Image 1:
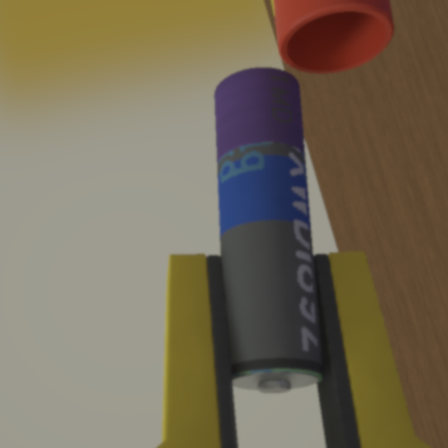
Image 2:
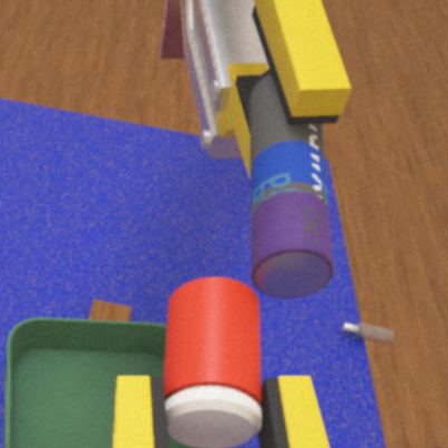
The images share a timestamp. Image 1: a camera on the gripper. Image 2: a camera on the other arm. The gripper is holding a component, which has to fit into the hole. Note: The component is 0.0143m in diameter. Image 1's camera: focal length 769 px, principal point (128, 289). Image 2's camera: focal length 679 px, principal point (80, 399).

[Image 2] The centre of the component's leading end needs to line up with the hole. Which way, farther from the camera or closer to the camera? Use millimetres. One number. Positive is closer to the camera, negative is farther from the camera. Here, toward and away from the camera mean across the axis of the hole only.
-7.0

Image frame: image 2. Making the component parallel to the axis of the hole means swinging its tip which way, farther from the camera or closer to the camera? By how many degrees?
Closer, 1 degree

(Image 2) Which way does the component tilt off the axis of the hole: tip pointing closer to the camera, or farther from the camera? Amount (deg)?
Farther, 1 degree

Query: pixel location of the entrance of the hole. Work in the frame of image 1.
(335, 42)

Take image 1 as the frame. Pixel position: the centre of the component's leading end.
(256, 90)

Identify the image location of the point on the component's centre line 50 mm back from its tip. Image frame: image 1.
(274, 382)

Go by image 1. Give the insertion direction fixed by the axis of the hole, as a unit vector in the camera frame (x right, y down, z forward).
[-0.02, -0.95, 0.31]

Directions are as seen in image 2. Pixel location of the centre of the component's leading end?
(291, 276)

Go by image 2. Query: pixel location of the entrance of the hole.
(213, 304)

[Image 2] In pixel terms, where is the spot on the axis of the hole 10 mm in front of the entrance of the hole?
(214, 265)

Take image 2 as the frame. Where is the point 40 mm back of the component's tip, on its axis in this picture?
(285, 124)

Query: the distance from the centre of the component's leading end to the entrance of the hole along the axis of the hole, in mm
0.3 mm

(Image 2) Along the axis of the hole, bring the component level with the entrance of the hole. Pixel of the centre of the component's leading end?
(292, 277)

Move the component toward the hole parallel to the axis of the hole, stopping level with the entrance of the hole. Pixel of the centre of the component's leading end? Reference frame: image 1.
(256, 88)
